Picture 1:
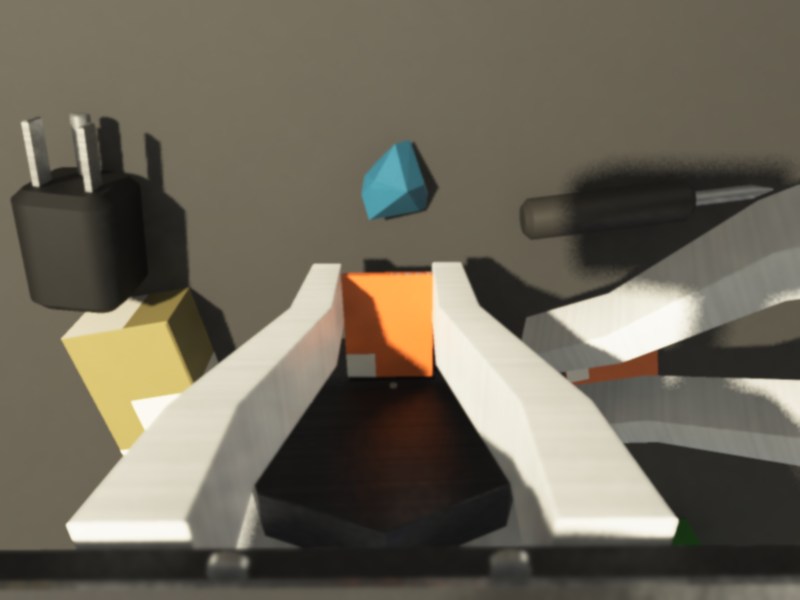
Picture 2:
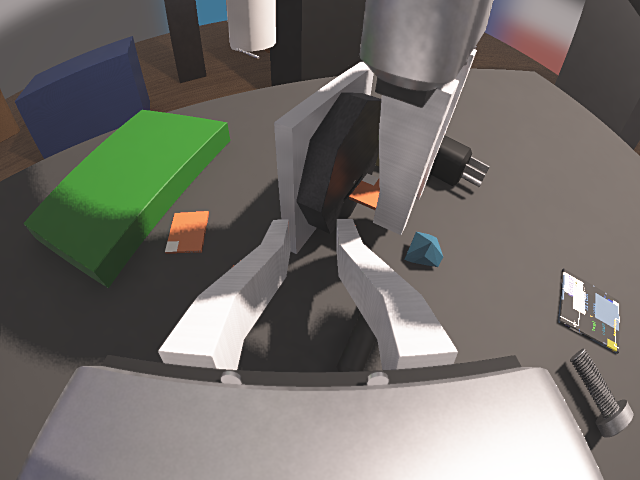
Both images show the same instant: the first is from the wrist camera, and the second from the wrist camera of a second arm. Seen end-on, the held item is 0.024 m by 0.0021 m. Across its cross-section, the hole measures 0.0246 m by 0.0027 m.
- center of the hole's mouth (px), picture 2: (353, 187)
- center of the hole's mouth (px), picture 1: (393, 376)
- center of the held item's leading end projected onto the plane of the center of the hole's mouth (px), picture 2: (354, 184)
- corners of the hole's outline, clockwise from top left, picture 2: (362, 174), (362, 177), (343, 202), (343, 198)
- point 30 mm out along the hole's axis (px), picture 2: (401, 208)
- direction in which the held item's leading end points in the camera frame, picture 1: [0.02, 0.88, 0.47]
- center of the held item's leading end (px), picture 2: (358, 185)
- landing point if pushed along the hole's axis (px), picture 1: (390, 381)
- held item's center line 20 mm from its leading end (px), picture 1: (388, 314)
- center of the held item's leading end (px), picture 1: (389, 374)
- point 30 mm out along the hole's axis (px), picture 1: (390, 285)
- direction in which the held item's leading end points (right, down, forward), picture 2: [-0.87, -0.41, 0.28]
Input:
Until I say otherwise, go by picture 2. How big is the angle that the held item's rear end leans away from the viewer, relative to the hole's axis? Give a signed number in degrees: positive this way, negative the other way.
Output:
0.0
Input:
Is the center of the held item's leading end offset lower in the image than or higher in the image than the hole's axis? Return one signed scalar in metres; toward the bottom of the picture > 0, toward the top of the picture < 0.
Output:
-0.0022
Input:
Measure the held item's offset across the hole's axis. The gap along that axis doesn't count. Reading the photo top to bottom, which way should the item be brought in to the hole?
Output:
Toward the bottom
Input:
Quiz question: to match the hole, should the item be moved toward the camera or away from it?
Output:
Away from it
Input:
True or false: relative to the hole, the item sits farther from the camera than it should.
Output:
False
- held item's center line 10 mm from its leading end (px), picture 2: (374, 192)
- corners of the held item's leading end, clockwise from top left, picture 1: (348, 372), (431, 372), (431, 376), (348, 377)
